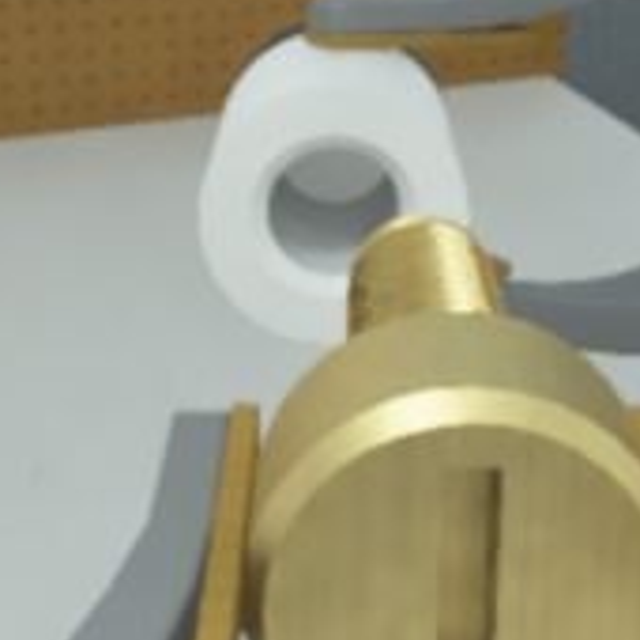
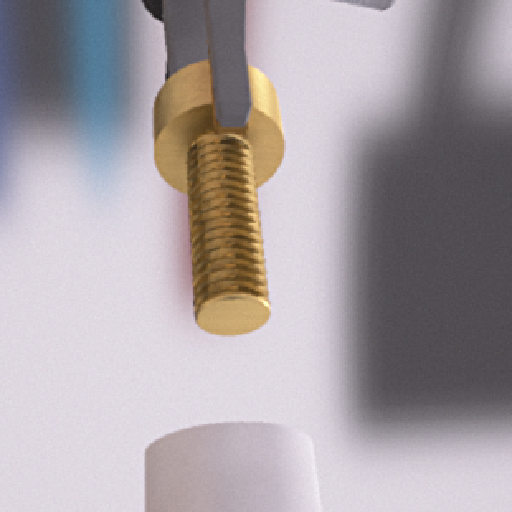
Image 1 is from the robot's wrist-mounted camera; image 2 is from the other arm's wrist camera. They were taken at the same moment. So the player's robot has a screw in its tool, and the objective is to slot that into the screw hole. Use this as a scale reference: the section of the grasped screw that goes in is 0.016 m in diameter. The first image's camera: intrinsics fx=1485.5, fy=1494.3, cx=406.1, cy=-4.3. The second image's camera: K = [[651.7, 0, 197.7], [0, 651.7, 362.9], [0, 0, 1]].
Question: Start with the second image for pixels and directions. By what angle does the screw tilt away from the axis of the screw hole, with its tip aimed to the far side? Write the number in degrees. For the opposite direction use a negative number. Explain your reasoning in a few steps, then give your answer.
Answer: Tip at (232, 318)
30 mm back along its center line: (223, 202)
If it were straight, that would be at (223, 202)
The difference has a component of 0.0 px to the far side
At about 3.0 px/mm, that's 0.0 / 3.0 = 0.0 mm
Its back end leans asin(0.0 / 30) = 0° that way
Final answer: 0
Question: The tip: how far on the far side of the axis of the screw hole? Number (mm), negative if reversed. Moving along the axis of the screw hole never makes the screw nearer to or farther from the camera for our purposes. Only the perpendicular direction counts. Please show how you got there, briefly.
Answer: The second image: tip at (232, 318), screw hole at (228, 452)
The first image: tip at (420, 284), screw hole at (334, 217)
Let g be the gap along the axis, d the offset away from the second image's camera, and s the offset to the right in the second image
s ≈ 3.0 mm
In the second image it looks 26.6 mm out along the axis: 0.95 g - 0.32 d = 26.6
In the first image it looks 9.3 mm across the axis (right is positive): -0.98 d + 0.18 s = 9.3
Solving: g = 25.0 mm, d = -8.9 mm
Final answer: -8.9
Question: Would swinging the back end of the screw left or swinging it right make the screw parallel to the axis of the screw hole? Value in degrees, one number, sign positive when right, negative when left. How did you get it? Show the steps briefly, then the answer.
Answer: Tip at (232, 318)
30 mm back along its center line: (223, 202)
If it were straight, that would be at (223, 202)
The difference has a component of 0.0 px right
At about 4.52 px/mm, that's 0.0 / 4.52 = 0.0 mm
Its back end leans asin(0.0 / 30) = 0° that way
Final answer: 0
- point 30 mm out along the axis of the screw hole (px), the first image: (332, 313)
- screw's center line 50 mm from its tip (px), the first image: (457, 541)
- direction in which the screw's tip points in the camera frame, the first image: [-0.04, -0.18, 0.98]
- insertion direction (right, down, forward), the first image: [-0.04, -0.18, 0.98]
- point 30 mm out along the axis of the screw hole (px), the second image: (218, 320)
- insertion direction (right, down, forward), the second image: [0.05, 0.89, -0.45]
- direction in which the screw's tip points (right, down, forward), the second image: [0.05, 0.89, -0.45]
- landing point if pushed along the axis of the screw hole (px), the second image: (242, 436)
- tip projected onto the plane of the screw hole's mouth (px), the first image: (410, 207)
